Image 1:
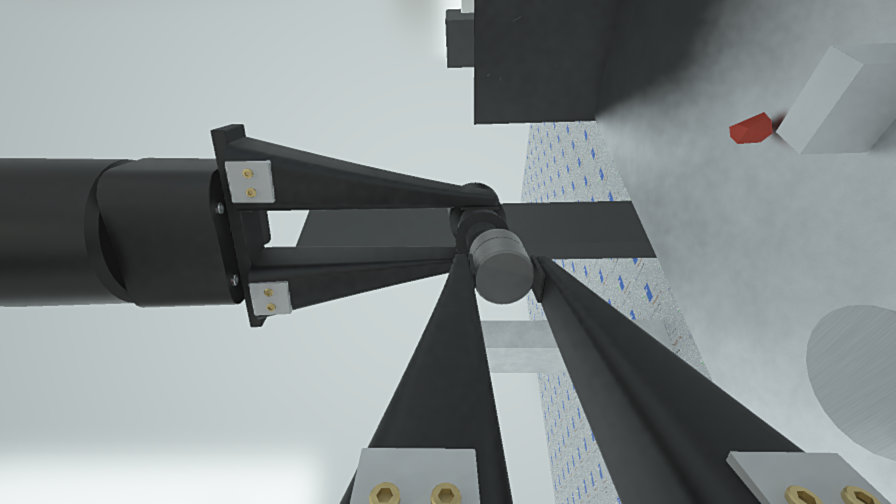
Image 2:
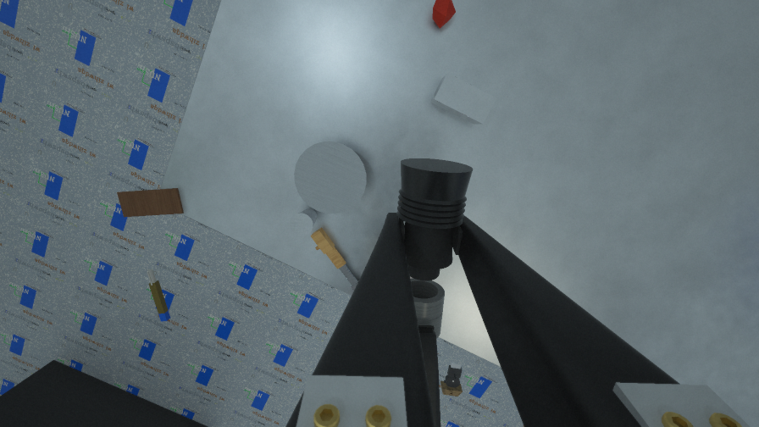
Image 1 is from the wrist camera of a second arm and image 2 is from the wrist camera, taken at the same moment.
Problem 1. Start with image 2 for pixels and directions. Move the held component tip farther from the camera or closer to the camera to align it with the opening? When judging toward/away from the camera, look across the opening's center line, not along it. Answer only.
Farther

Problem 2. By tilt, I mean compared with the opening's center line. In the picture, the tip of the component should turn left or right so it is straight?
right

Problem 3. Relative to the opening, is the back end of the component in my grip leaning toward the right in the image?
Yes
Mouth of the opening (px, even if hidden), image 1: (496, 253)
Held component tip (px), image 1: (484, 245)
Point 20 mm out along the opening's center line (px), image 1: (491, 237)
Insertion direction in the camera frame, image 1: [0.02, 0.40, -0.92]
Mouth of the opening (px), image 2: (421, 289)
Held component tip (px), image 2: (422, 272)
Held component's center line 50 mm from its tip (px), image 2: (435, 170)
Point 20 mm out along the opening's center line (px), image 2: (424, 253)
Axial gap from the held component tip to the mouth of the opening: 12 mm
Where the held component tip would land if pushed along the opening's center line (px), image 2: (420, 293)
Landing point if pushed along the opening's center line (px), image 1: (487, 255)
